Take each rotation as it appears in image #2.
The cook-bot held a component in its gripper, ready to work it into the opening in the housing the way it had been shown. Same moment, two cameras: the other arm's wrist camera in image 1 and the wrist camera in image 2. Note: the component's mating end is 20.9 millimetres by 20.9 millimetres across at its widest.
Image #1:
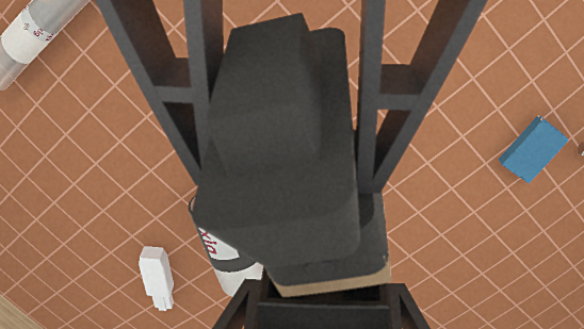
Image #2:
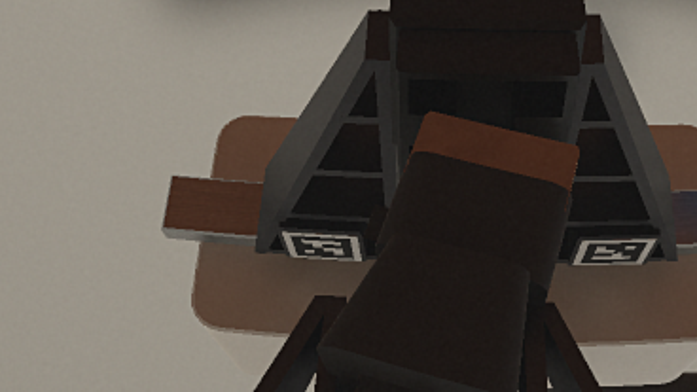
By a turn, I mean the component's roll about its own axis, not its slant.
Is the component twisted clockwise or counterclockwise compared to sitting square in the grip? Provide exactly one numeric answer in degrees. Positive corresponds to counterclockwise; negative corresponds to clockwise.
2
